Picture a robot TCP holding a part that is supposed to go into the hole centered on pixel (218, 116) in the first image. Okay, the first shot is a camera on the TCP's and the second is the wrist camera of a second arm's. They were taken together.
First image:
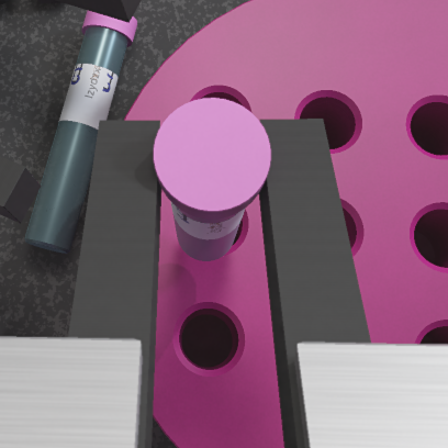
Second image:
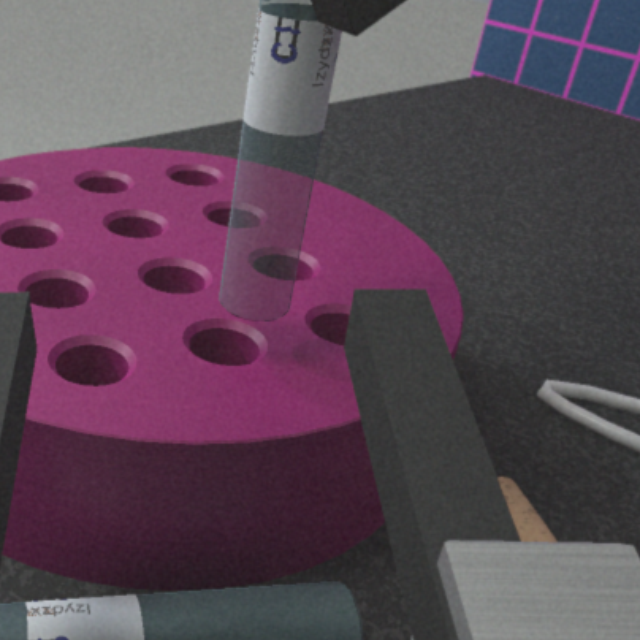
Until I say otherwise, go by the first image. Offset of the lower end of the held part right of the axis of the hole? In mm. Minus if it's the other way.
-5.9
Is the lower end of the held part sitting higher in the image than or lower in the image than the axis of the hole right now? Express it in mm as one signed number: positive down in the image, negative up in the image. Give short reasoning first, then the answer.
Tip at x=205, y=232, hole at x=218, y=116
Gap along the axis ≈ 12.0 mm
Pushed straight in, it lands at x=205, y=238
Its miss has a component of 121.8 px down in the image
Scale that way ≈ 2.95 px/mm
Offset = 121.8 / 2.95 = 41.3 mm
Final answer: 41.3
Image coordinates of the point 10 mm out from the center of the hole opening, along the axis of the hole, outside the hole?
x=219, y=106
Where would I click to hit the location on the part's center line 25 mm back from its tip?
x=206, y=218
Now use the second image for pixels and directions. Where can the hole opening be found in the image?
x=92, y=359
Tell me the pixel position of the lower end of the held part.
x=253, y=304
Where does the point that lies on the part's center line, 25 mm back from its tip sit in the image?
x=268, y=215
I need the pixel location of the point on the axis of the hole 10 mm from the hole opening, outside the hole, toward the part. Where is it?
x=93, y=325
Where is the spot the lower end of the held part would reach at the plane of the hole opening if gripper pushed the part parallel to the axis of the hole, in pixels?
x=247, y=344
